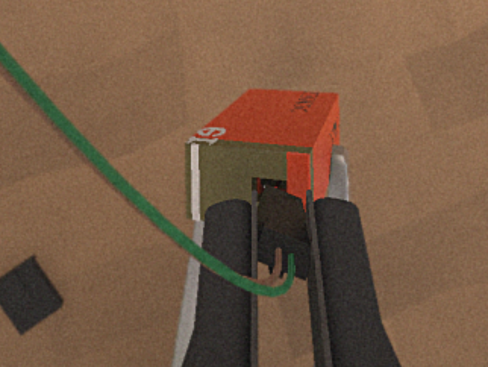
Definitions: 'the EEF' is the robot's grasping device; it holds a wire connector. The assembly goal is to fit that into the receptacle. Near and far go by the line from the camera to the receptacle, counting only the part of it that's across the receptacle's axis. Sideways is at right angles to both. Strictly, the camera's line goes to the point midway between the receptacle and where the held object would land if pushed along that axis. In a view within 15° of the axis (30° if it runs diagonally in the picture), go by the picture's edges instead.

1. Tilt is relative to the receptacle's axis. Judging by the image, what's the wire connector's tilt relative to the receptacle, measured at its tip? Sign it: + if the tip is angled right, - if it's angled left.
-13°
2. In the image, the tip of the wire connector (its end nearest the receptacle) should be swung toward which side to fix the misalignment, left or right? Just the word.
right
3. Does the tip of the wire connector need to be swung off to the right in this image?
Yes.
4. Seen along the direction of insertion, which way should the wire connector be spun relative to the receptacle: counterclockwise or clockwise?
It should be spun counterclockwise.
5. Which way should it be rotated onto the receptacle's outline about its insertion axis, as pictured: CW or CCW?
CCW
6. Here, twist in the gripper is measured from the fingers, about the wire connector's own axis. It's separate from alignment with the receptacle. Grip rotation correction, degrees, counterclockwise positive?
+23°
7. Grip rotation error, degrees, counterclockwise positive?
-23°
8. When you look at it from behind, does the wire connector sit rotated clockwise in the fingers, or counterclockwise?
clockwise
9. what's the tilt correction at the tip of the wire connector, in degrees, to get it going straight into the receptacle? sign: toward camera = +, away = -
+11°
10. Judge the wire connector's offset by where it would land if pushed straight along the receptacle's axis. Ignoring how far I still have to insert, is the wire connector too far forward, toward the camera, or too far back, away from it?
It's too far forward.
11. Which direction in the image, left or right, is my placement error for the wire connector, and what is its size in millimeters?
Right, 3 mm
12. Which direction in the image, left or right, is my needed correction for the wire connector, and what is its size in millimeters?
Left, 3 mm
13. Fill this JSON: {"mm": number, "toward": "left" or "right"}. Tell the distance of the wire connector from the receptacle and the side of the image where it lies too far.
{"mm": 3, "toward": "right"}
